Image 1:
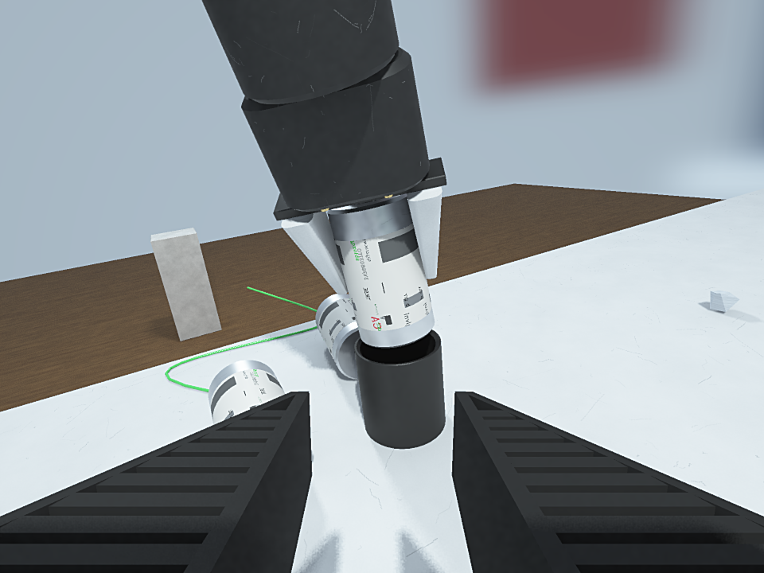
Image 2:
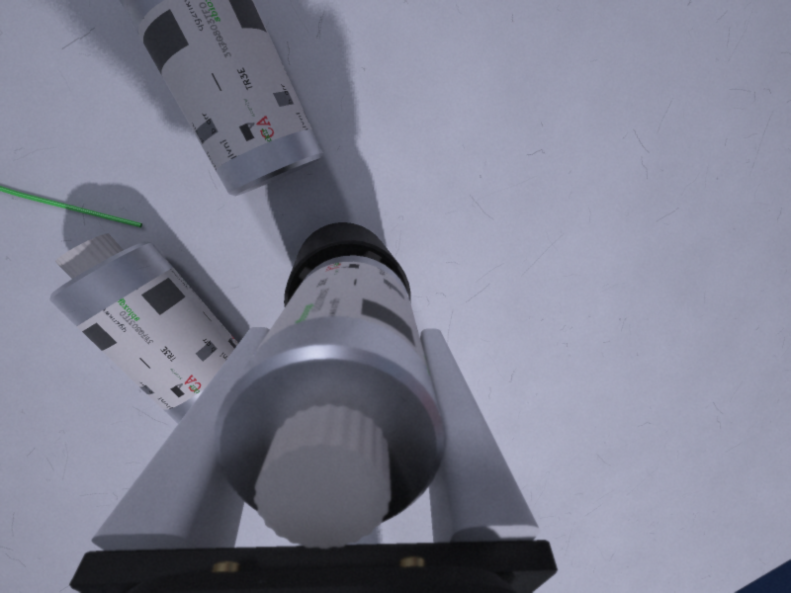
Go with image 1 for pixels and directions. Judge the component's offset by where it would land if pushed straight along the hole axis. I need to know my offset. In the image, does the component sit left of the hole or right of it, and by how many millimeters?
Right of it, 1.2 mm

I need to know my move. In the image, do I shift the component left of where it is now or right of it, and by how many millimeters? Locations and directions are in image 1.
Left of it, 1.2 mm

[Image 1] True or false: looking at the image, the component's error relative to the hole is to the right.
True

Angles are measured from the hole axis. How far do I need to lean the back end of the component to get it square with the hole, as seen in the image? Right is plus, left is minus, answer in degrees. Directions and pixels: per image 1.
6.8°

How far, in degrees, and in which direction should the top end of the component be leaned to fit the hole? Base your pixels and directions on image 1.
6.8° to the right

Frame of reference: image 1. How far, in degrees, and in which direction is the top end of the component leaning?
6.8° to the left
